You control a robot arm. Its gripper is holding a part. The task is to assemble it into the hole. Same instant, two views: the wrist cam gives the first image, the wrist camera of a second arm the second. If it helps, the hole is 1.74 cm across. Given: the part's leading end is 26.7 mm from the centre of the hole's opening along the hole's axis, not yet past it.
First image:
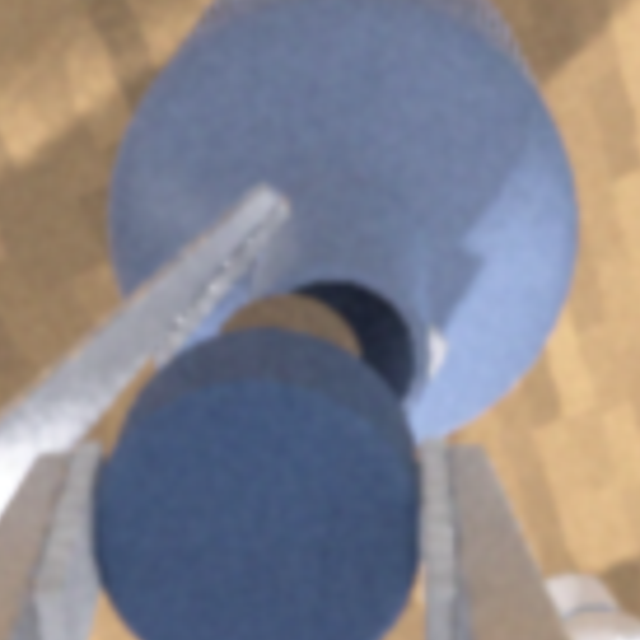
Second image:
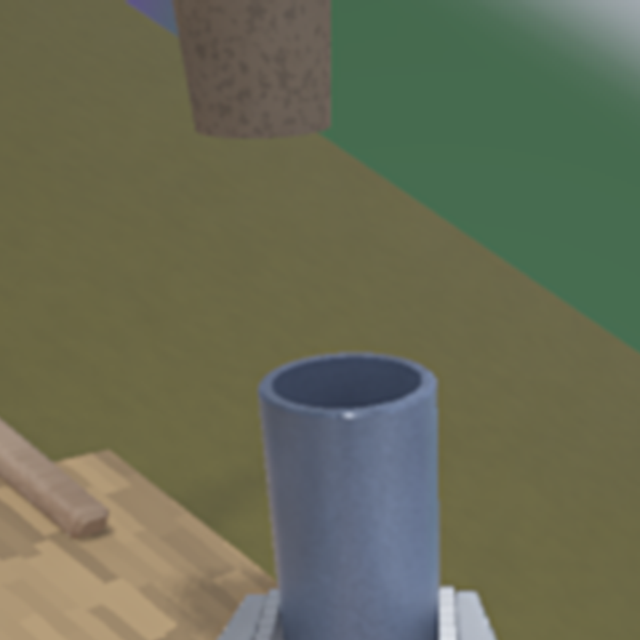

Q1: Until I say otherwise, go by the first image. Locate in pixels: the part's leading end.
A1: (284, 369)

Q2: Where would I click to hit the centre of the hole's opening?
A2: (334, 360)

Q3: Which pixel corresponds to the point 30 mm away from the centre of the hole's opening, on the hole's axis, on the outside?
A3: (327, 451)

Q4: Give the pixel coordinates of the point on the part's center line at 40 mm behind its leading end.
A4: (259, 525)

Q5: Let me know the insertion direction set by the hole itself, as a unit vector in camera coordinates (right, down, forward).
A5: [-0.02, -0.37, 0.93]

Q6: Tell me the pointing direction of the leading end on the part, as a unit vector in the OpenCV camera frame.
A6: [-0.02, -0.37, 0.93]

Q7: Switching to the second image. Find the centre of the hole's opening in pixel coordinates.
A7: (347, 381)

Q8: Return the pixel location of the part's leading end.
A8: (263, 127)

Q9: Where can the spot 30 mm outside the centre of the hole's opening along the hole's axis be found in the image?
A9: (330, 94)

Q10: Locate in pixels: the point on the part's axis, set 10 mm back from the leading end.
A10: (253, 18)

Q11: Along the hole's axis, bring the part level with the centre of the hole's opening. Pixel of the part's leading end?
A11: (285, 374)

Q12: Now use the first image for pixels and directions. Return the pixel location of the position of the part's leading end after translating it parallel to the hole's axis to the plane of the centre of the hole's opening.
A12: (295, 296)

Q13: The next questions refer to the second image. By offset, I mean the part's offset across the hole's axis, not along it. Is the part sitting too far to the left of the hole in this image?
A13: Yes

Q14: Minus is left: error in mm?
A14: -7.1 mm

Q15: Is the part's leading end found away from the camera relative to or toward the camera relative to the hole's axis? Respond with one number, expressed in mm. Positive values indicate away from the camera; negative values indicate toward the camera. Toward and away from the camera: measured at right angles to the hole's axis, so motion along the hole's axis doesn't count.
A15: 3.4

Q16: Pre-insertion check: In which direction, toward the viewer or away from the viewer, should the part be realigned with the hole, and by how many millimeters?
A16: Toward the viewer, 3.4 mm
